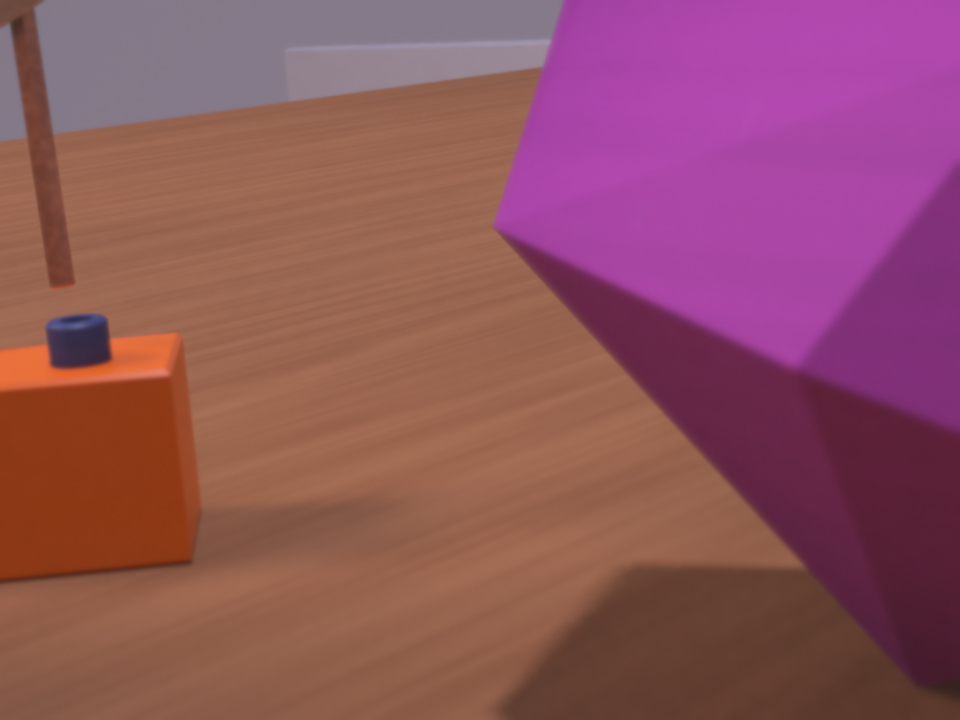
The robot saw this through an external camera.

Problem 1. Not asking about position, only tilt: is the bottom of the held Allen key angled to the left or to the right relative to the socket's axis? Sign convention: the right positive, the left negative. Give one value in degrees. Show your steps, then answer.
Bottom at (62, 286)
30 mm back along its center line: (25, 35)
If it were straight, that would be at (30, 35)
The difference has a component of 5.8 px to the left
At about 8.76 px/mm, that's 5.8 / 8.76 = 0.7 mm
Its upper end leans asin(0.7 / 30) = 1° that way, so its bottom points to the right
=> 1

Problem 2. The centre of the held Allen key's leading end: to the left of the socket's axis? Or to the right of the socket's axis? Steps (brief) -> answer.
Bottom at (62, 286), socket at (76, 319)
Gap along the axis ≈ 2.6 mm
Pushed straight in, it lands at (65, 307)
Its miss has a component of 9.2 px to the left
Scale that way ≈ 8.6 px/mm
Offset = 9.2 / 8.6 = 1.1 mm
=> Left

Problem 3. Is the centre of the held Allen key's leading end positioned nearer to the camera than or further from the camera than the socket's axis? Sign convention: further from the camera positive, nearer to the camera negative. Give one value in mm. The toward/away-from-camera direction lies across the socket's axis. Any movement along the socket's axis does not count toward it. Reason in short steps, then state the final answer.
Bottom at (62, 286), socket at (76, 319)
Gap along the axis ≈ 2.6 mm
Pushed straight in, it lands at (65, 307)
Its miss has a component of 13.1 px further from the camera
Scale that way ≈ 1.48 px/mm
Offset = 13.1 / 1.48 = 8.9 mm
=> 8.9

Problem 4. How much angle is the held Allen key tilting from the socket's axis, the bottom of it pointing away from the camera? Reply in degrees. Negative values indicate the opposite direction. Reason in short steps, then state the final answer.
If it were straight, the held Allen key would be seen about 81° from end-on
It's seen about 81° from end-on
Its upper end leans 81 - 81 = 0°
=> 0
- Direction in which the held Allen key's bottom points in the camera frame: [0.09, 0.97, 0.23]
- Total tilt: 1 degree
